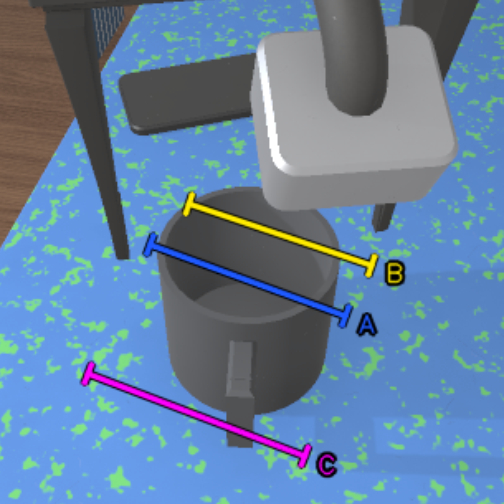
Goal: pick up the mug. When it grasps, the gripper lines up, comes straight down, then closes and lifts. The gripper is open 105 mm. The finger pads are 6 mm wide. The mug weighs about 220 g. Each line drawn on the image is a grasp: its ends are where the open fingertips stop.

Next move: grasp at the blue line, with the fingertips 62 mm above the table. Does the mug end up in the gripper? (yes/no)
yes
